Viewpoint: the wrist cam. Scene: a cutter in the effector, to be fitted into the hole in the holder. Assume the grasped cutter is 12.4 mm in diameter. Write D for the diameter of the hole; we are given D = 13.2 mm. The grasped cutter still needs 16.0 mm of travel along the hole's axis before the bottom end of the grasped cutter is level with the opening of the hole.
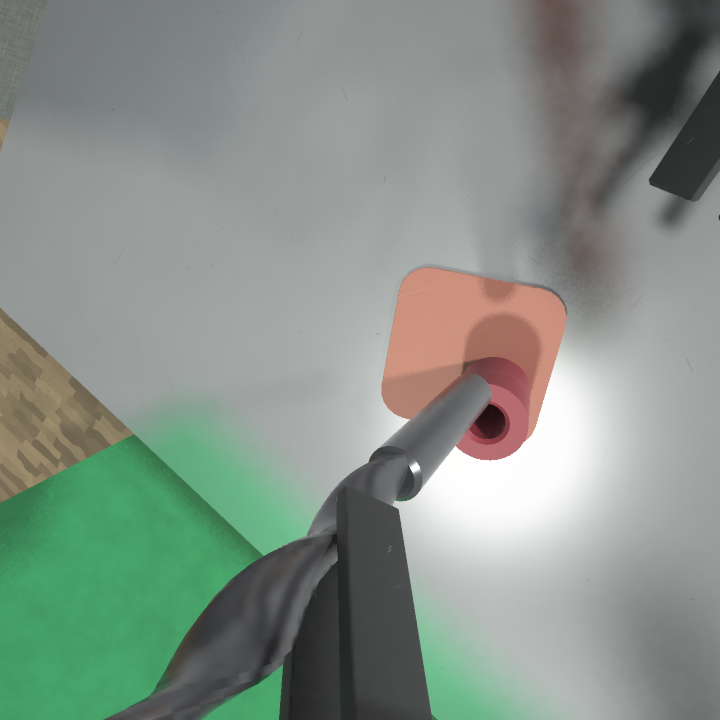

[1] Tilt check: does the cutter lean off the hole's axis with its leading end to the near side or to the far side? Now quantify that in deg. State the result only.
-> Near side, 3 degrees

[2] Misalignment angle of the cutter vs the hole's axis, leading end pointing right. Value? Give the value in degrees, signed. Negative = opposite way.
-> 8

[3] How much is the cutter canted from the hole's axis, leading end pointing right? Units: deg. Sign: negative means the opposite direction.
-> 8

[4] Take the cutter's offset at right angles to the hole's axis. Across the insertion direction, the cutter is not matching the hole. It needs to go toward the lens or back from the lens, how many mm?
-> Back from the lens, 14.8 mm.

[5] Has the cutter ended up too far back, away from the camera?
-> No
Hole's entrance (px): (485, 422)
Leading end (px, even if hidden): (472, 391)
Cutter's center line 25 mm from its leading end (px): (446, 418)
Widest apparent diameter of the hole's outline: 40 px
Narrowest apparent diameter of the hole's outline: 36 px
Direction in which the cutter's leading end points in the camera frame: [0.48, -0.24, 0.84]
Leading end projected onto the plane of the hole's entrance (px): (477, 377)
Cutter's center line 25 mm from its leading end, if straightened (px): (460, 420)
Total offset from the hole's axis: 16.3 mm
